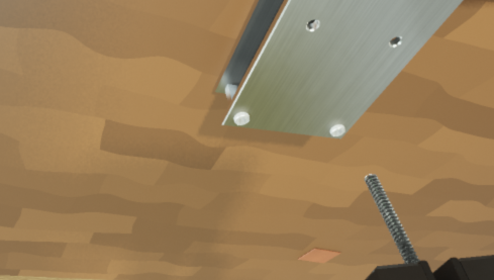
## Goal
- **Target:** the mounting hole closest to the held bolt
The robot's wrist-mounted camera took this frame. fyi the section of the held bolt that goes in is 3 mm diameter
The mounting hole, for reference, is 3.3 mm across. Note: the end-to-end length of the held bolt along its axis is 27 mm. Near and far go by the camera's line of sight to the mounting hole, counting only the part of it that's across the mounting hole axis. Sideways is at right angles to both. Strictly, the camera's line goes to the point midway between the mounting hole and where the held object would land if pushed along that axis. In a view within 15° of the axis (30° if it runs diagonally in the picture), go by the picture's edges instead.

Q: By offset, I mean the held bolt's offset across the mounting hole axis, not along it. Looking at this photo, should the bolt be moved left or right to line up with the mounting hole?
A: It should be moved right.
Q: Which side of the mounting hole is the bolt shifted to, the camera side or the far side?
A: The far side, 1.5 mm.
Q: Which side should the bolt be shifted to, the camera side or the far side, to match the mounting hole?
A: The camera side, 1.5 mm.
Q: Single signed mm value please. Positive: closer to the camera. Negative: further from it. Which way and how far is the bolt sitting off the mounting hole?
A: -1.5
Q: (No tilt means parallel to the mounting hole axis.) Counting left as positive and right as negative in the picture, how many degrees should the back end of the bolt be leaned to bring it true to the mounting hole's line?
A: 3°
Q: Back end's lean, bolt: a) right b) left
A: a
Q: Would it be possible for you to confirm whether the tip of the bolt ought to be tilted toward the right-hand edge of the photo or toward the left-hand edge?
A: It ought to be tilted toward the right-hand edge.
